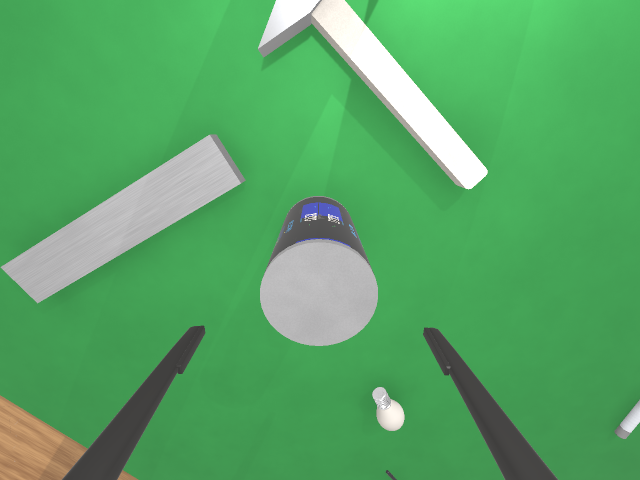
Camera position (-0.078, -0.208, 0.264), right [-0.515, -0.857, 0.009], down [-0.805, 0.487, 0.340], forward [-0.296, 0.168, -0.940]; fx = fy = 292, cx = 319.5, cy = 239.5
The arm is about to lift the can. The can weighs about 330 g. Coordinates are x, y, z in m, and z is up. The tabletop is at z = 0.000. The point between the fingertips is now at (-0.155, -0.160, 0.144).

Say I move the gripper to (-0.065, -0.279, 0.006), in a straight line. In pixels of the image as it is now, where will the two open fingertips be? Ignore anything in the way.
(317, 66) and (455, 69)

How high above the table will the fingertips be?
0.006 m

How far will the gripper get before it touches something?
All the way

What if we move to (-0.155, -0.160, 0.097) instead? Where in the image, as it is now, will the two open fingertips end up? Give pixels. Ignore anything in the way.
(231, 282) and (398, 284)

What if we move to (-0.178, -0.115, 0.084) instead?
(205, 327) and (351, 328)
